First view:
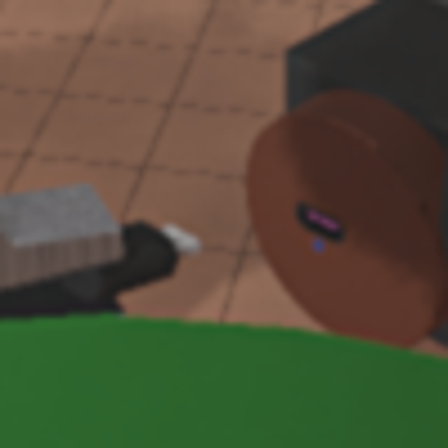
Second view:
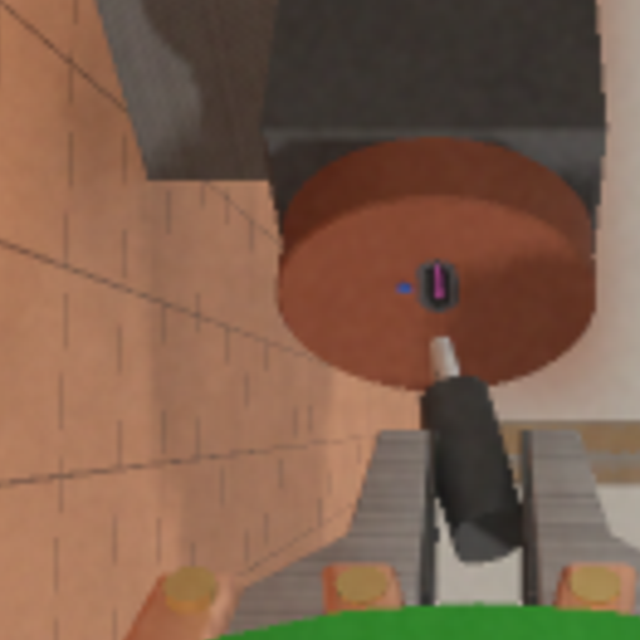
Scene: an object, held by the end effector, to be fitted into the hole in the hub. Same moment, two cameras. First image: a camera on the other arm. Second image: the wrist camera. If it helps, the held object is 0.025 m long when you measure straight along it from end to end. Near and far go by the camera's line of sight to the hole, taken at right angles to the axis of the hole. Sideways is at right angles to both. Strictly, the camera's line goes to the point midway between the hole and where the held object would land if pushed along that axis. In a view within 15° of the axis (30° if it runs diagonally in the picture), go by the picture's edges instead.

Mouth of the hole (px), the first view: [319, 223]
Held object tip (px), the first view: [184, 239]
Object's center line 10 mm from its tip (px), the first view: [142, 252]
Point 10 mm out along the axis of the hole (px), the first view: [280, 248]
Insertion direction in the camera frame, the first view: [0.72, -0.30, 0.62]
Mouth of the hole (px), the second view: [437, 286]
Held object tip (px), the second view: [440, 356]
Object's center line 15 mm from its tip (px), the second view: [469, 462]
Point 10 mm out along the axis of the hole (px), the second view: [436, 347]
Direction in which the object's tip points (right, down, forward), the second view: [-0.23, -0.75, 0.61]
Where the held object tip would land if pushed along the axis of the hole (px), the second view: [443, 225]
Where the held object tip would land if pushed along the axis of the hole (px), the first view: [264, 190]

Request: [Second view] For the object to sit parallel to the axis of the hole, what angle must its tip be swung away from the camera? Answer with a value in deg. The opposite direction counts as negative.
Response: -2

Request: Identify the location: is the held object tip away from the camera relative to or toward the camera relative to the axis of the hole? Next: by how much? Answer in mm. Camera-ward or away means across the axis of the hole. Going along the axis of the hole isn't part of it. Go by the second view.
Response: 12.6 mm toward

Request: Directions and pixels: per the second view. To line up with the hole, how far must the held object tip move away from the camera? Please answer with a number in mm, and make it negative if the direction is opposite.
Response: 12.6

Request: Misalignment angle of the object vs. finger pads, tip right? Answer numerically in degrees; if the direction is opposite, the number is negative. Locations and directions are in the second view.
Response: -13

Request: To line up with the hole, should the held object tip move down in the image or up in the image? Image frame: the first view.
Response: Down

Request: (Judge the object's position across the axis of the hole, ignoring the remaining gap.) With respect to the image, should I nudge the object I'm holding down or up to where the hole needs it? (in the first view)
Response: down

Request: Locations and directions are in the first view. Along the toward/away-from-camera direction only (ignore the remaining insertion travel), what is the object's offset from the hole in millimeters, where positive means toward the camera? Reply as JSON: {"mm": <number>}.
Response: {"mm": -8.1}

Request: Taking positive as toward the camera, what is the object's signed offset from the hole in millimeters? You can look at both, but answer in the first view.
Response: -8.1 mm
